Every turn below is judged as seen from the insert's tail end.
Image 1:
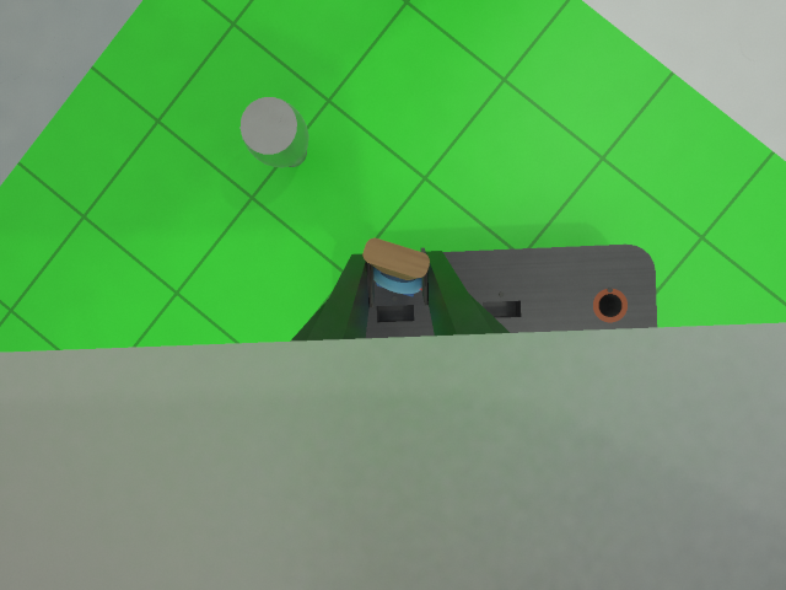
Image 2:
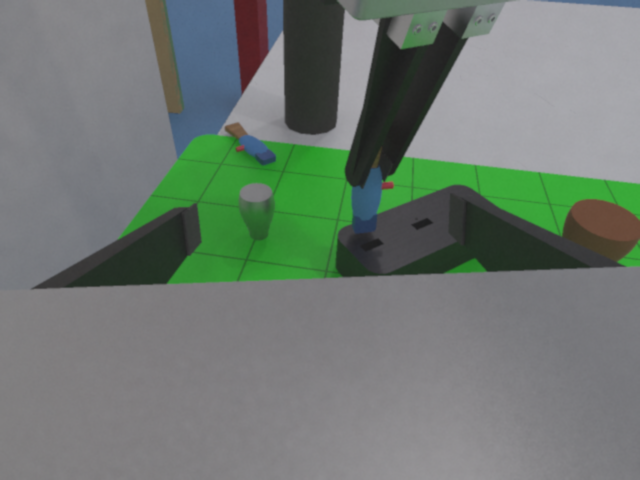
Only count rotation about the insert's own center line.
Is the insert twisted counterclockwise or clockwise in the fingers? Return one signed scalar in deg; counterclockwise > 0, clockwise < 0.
-20
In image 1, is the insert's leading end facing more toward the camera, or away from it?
Away
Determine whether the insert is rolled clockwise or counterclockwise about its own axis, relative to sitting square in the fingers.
Clockwise
